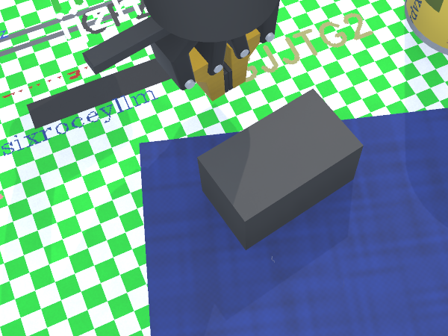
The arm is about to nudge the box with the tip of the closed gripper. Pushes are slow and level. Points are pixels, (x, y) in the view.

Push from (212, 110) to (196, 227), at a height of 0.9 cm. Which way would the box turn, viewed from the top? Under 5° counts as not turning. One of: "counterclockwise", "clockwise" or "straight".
counterclockwise
